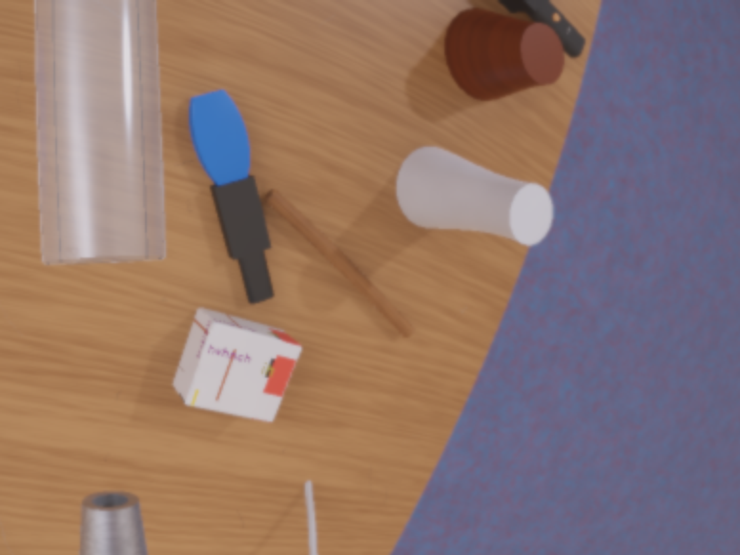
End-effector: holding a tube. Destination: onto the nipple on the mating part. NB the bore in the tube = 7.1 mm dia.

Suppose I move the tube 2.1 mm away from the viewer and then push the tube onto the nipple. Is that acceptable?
Yes. It's already straight, so go ahead.
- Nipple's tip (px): (110, 500)
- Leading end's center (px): (104, 262)
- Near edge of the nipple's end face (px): (110, 510)
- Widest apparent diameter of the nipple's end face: 57 px
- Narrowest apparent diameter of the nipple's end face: 20 px
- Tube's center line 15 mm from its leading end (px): (97, 84)
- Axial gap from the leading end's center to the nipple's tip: 21.0 mm
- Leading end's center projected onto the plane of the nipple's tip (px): (116, 508)
